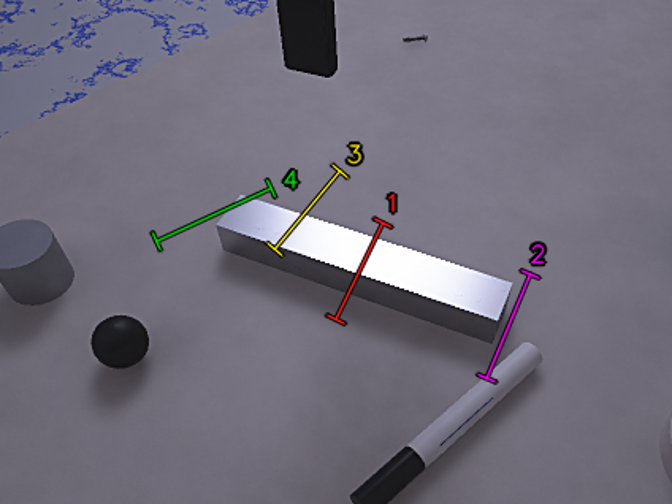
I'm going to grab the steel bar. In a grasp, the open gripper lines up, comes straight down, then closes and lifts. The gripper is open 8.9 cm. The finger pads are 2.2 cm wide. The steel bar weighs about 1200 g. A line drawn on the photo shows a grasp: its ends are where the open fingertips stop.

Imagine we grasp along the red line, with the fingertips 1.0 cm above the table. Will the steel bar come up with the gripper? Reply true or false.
true
